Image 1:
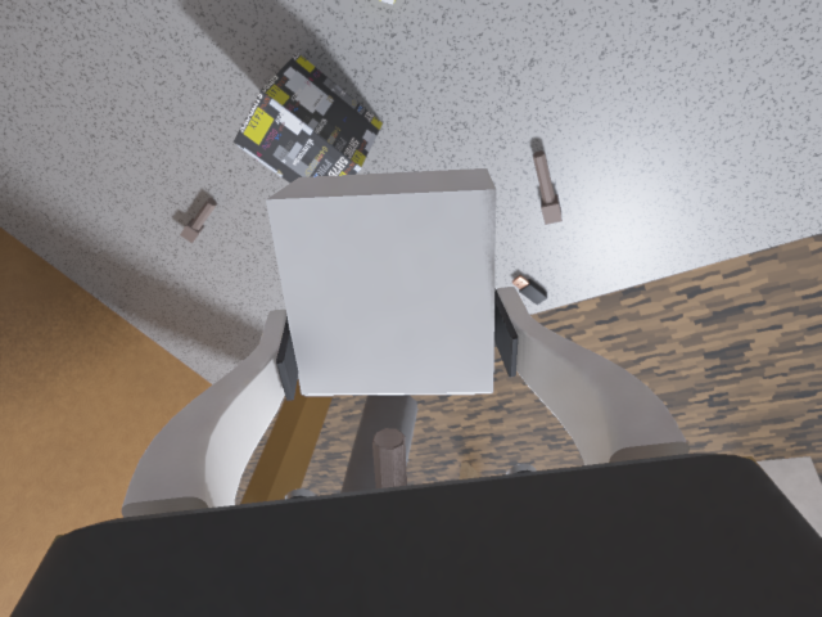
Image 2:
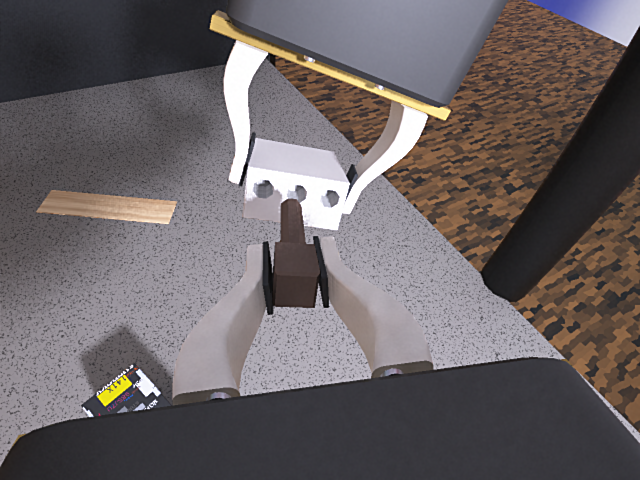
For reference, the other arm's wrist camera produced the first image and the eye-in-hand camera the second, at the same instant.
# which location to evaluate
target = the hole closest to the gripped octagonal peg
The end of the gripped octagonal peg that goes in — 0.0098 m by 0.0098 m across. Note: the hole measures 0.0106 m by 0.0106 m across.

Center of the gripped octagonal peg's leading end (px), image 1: [388, 437]
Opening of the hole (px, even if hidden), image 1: [399, 376]
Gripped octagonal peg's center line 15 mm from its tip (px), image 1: [390, 473]
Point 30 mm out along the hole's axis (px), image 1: [406, 454]
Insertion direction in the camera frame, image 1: [-0.06, -0.90, -0.42]
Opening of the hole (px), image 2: [297, 194]
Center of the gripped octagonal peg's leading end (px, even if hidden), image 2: [290, 207]
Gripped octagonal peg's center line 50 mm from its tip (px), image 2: [294, 266]
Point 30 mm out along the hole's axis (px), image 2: [301, 219]
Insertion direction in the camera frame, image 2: [-0.12, -0.50, 0.85]
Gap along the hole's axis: 22 mm
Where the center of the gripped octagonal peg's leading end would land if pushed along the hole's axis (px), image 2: [288, 189]
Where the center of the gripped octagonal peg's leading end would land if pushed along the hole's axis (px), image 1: [383, 379]
